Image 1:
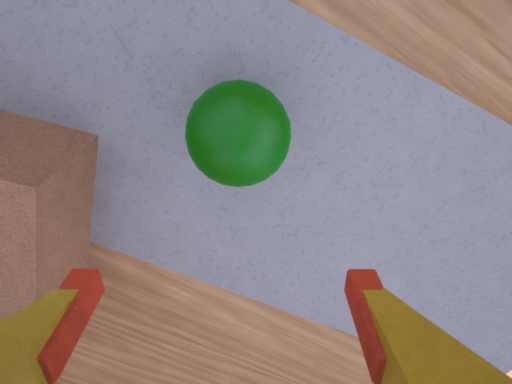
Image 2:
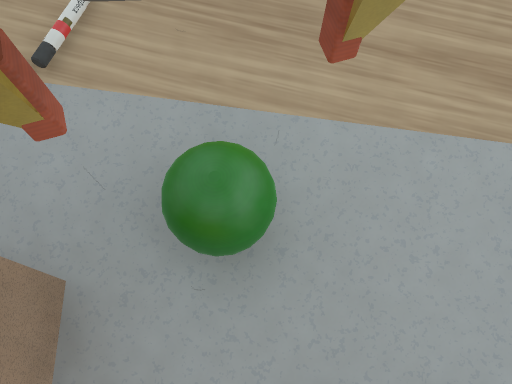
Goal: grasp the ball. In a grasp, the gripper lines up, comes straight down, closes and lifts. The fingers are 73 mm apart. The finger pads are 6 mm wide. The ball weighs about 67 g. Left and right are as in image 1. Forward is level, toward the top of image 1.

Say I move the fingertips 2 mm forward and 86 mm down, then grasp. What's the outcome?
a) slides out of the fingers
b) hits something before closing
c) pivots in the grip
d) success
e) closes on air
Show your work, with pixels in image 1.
Open fingertips: (166, 161) and (308, 161)
Their height above the table: 55 mm
Way in: clear.
The fingers overlap it by 4 mm from their tips.
They meet a corner or a slope.
That's too steep for friction to hold.
Answer: a

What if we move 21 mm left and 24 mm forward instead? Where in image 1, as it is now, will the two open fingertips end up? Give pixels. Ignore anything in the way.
(9, 213) and (279, 213)

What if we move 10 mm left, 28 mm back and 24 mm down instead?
(115, 291) and (297, 291)

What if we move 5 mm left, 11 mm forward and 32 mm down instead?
(115, 197) and (315, 197)

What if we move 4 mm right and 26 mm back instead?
(130, 339) and (347, 339)

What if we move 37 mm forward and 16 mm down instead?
(97, 146) and (348, 145)

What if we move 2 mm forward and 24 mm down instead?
(127, 228) and (331, 228)

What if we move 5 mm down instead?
(108, 269) and (341, 269)

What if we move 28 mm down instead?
(131, 227) and (328, 227)
